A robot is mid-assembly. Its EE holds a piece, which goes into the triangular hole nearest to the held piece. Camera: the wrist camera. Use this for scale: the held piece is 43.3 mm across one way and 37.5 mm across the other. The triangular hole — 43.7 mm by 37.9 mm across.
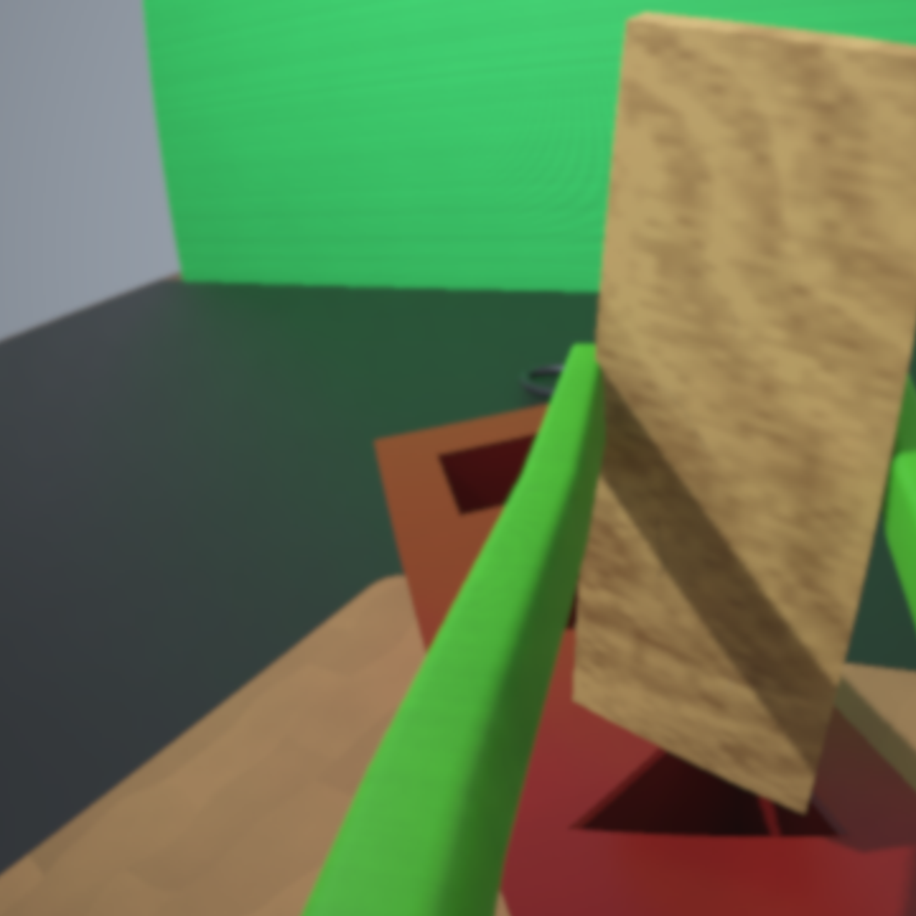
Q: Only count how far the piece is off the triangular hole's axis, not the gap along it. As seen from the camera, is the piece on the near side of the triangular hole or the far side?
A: far

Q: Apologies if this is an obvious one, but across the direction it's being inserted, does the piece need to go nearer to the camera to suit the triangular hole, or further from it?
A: nearer

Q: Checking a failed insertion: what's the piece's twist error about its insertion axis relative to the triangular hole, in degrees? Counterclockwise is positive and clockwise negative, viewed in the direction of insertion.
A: -24.7°

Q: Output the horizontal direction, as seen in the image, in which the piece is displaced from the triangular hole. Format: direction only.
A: right

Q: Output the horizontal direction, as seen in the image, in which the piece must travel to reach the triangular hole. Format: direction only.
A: left

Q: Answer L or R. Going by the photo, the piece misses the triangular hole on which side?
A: R

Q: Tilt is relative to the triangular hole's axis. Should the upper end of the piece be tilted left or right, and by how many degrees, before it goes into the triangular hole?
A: Left, 10.9 degrees

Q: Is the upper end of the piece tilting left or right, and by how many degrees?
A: Right, 10.9 degrees
